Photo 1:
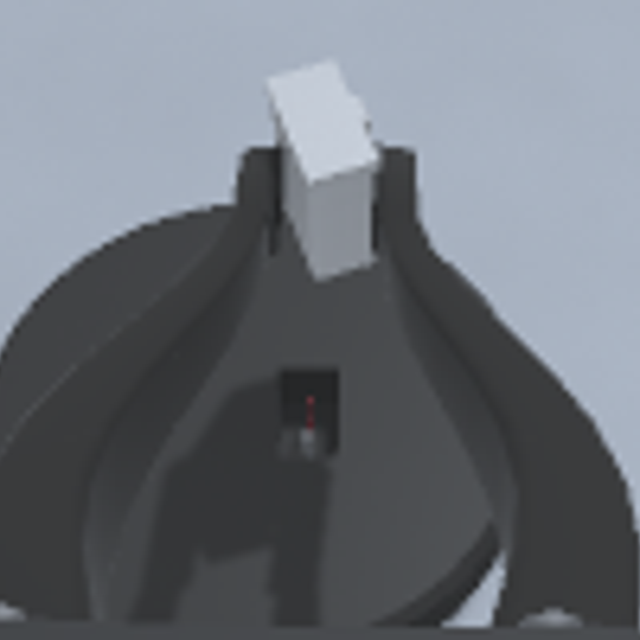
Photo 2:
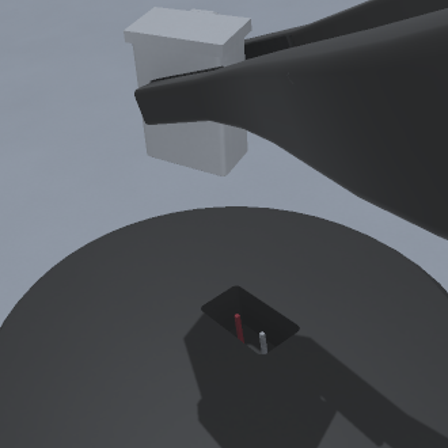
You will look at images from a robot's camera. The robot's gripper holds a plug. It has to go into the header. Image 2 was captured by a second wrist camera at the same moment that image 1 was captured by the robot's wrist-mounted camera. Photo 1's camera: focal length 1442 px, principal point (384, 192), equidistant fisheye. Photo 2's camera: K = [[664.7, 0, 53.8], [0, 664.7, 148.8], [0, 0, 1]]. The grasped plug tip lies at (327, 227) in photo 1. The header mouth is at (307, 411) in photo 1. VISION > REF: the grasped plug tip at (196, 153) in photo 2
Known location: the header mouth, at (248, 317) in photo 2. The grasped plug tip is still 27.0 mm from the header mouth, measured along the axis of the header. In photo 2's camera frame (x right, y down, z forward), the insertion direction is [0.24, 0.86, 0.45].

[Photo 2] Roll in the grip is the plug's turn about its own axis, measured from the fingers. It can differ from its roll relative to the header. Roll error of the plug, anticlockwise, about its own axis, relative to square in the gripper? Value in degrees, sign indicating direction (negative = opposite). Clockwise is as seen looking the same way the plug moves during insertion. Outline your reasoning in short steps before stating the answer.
Across its tip, its midline runs from (158, 143) to (237, 164)
Square in the fingers, that would run from (168, 136) to (227, 172)
So it's rolled about 21° anticlockwise
Answer: 21
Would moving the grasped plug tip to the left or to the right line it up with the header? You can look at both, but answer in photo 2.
right
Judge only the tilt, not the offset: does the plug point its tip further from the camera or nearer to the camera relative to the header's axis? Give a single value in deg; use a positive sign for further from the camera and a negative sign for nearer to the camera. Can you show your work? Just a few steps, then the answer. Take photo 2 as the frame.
If it were straight, the plug would be seen about 60° from end-on
It's seen about 55° from end-on
Its upper end leans 60 - 55 = 5° nearer to the camera, so its tip points further from the camera
Answer: 5
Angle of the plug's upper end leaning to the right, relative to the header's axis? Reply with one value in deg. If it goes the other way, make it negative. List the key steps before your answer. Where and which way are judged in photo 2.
Tip at (196, 153)
20 mm back along its center line: (187, 46)
If it were straight, that would be at (177, 43)
The difference has a component of 9.3 px to the right
At about 6.65 px/mm, that's 9.3 / 6.65 = 1.4 mm
Its upper end leans asin(1.4 / 20) = 4° that way, so its tip points to the left
Answer: 4
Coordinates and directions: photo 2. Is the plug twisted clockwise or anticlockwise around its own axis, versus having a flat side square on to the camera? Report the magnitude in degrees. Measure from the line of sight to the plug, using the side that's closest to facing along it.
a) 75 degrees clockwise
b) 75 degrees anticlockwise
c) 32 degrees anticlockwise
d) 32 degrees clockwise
d
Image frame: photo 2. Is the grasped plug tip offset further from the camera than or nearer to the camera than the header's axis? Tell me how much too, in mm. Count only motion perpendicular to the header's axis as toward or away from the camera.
further, 11.4 mm
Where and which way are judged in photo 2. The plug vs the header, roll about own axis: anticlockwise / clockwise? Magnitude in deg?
anticlockwise, 21 degrees
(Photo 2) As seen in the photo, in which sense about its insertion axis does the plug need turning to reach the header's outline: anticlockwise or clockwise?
clockwise
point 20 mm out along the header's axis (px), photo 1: (300, 329)
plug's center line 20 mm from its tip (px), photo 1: (322, 137)
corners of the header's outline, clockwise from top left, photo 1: (278, 367), (339, 367), (337, 458), (273, 457)
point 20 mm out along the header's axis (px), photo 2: (234, 223)
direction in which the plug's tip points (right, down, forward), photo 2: [0.18, 0.82, 0.55]
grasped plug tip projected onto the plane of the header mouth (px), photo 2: (217, 277)
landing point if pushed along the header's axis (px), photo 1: (332, 345)
